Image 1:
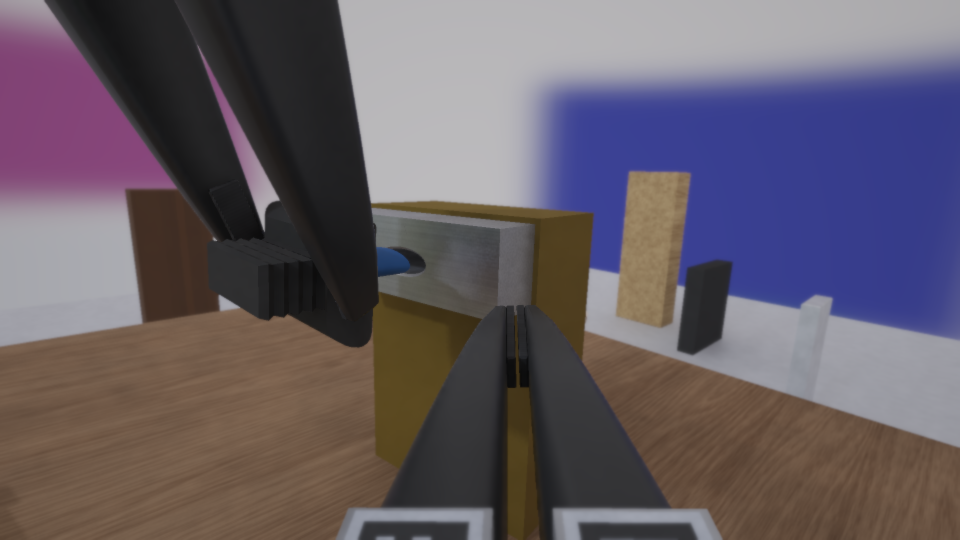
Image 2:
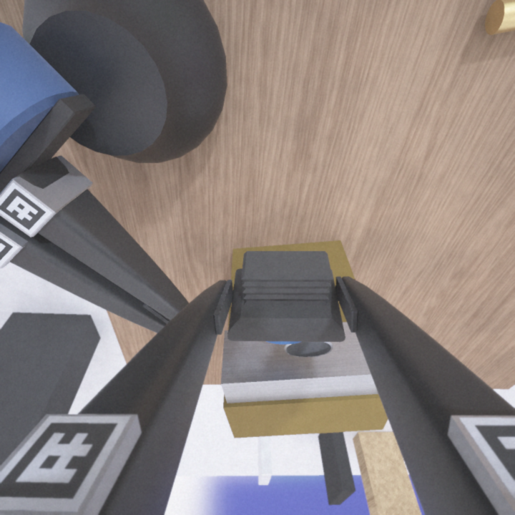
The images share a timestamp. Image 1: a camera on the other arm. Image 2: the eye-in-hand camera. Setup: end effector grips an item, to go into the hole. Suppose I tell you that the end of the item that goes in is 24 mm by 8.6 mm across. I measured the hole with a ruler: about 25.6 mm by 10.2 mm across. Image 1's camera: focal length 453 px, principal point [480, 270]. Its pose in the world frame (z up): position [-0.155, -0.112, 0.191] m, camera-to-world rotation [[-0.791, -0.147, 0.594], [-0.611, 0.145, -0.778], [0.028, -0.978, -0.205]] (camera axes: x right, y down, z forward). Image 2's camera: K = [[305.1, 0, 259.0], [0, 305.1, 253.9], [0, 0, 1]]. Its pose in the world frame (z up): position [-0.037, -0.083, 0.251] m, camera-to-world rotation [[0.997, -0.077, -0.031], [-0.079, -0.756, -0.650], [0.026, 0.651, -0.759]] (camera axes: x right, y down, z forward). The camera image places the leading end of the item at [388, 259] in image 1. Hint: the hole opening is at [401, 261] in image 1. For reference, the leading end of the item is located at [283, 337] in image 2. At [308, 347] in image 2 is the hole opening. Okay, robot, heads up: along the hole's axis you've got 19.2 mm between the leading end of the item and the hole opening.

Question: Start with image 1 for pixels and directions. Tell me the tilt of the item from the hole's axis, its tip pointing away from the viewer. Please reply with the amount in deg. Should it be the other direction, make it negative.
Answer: -2

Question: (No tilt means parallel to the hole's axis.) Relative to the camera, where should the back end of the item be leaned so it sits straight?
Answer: Toward the camera

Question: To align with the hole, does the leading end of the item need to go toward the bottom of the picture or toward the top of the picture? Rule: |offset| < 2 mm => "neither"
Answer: neither

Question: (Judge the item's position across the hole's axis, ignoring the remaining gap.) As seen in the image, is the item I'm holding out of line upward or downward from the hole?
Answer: upward

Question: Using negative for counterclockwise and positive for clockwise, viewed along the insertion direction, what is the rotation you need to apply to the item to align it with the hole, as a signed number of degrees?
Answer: -3°

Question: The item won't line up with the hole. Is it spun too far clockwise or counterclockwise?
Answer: It's spun 3° too far clockwise.

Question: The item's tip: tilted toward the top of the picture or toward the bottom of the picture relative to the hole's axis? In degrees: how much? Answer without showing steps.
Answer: down, 2°

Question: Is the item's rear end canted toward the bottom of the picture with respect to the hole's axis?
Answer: no

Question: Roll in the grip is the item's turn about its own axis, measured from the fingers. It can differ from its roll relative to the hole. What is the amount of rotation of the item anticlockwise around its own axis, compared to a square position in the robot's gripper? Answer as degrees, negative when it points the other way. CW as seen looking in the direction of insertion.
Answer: 0

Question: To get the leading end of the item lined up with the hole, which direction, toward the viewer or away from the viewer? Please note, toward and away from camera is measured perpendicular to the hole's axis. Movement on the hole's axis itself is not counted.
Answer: away

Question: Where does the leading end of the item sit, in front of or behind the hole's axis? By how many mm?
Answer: in front, 15.0 mm

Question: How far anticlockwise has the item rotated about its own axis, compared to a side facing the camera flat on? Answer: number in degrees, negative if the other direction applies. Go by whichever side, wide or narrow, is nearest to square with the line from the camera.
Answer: -16

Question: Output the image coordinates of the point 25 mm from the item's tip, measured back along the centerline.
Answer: [326, 267]

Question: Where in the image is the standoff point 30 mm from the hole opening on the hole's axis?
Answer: [339, 272]

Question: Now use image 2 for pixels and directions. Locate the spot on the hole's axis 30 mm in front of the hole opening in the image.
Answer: [310, 314]

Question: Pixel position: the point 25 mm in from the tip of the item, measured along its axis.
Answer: [284, 307]

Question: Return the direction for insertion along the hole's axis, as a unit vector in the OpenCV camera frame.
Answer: [0.08, 0.76, 0.65]

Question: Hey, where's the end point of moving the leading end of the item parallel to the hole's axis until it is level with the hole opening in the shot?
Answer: [284, 357]

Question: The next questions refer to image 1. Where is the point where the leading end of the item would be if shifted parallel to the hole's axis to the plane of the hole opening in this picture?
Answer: [426, 253]
